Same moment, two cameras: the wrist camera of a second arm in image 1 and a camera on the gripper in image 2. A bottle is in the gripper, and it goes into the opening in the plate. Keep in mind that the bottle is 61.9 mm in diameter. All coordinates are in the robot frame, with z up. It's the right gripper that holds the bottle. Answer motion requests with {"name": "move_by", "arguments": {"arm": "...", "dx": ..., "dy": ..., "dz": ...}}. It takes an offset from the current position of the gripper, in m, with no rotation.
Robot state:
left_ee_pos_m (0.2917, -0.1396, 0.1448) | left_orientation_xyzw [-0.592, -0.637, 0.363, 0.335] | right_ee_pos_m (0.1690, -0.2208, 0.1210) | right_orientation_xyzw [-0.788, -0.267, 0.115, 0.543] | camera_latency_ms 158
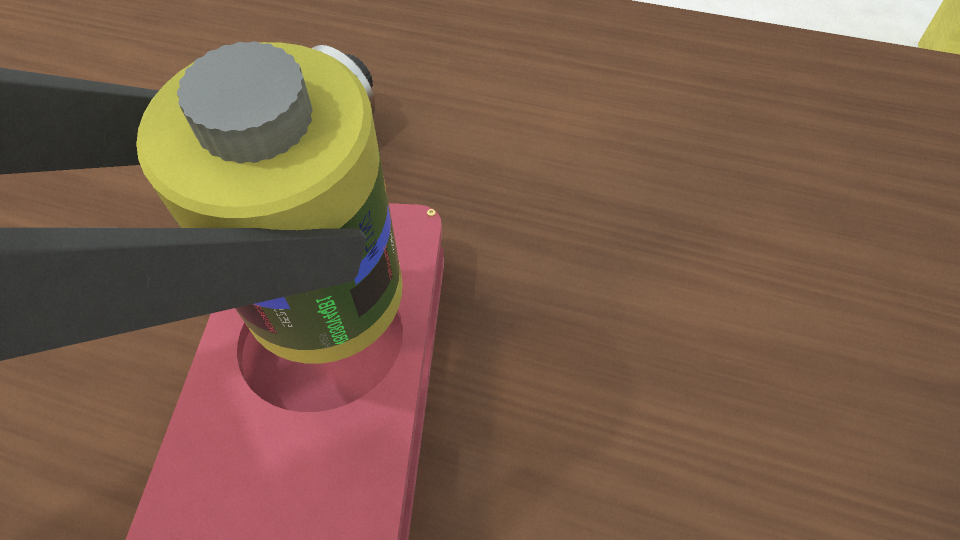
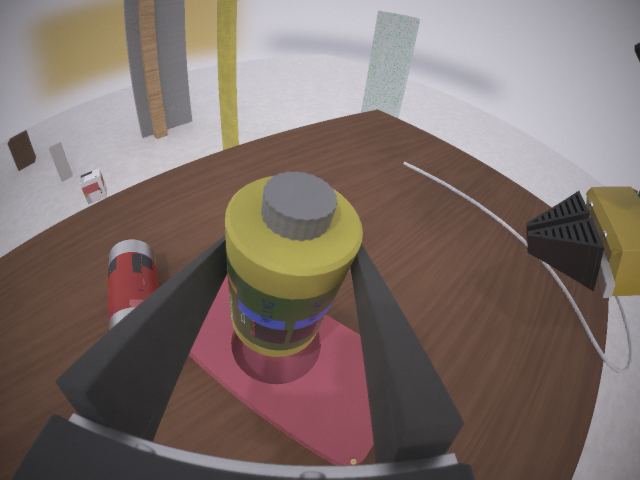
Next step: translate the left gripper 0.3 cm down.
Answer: {"name": "move_by", "arguments": {"arm": "left", "dx": 0.0000, "dy": 0.0000, "dz": -0.0030}}

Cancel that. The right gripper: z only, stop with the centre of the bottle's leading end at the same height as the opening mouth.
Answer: {"name": "move_by", "arguments": {"arm": "right", "dx": 0.0000, "dy": 0.0000, "dz": -0.0276}}
